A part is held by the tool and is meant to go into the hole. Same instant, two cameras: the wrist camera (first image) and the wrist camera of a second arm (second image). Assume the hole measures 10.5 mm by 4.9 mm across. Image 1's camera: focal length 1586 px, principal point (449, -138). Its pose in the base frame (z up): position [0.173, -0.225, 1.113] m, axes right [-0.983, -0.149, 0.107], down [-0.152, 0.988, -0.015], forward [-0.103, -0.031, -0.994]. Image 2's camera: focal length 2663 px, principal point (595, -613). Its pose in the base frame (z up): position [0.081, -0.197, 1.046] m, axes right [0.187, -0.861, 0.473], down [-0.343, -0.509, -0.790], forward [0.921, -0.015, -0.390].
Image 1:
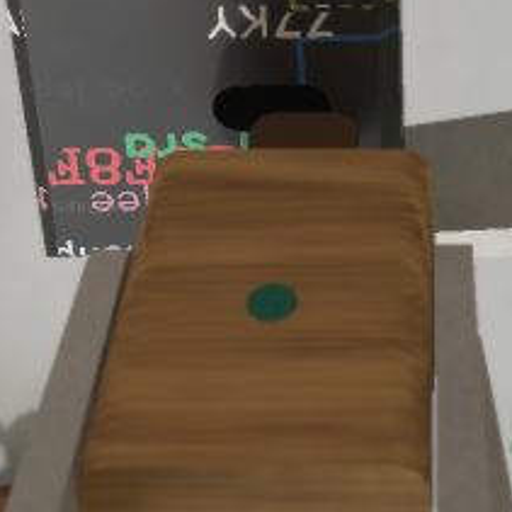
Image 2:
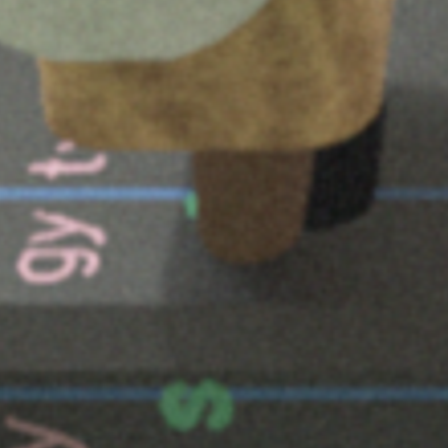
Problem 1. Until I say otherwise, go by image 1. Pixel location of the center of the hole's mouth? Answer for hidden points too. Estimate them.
(271, 108)
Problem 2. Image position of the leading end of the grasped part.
(305, 130)
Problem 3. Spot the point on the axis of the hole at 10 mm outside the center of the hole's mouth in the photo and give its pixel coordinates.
(261, 180)
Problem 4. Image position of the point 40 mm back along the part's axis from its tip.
(259, 506)
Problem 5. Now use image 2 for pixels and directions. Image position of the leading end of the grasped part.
(258, 190)
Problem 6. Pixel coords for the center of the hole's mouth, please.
(323, 151)
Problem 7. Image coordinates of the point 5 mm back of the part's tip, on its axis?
(251, 85)
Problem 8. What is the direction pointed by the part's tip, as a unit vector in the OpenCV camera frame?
[0.02, 0.94, 0.33]
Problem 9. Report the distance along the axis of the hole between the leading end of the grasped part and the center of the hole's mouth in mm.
0 mm
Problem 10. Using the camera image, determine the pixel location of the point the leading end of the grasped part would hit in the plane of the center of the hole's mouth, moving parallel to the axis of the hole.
(259, 195)
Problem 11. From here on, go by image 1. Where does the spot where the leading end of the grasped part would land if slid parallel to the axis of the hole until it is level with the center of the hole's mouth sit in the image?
(306, 129)
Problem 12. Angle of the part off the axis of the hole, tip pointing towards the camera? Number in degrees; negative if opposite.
1
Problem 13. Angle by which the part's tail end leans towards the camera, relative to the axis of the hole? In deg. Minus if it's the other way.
-1
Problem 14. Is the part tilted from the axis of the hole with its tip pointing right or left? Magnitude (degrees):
Right, 1°
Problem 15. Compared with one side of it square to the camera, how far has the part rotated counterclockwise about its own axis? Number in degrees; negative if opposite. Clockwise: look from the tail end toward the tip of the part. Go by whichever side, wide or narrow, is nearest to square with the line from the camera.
8
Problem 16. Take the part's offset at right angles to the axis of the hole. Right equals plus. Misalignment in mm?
3 mm
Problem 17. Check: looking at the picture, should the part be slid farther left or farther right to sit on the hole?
Farther left
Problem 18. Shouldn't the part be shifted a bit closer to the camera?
Yes
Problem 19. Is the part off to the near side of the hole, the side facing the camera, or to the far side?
far
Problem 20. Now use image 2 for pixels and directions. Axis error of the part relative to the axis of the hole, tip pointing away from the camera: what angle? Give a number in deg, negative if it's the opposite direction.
-1
